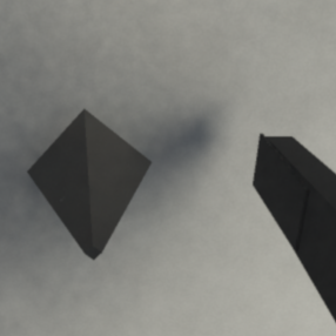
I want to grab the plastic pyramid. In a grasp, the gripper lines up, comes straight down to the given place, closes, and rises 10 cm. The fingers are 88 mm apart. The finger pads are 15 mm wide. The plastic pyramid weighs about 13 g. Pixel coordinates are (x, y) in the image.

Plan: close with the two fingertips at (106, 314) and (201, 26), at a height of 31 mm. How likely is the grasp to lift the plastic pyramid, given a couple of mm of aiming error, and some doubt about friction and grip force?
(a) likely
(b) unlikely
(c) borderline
b
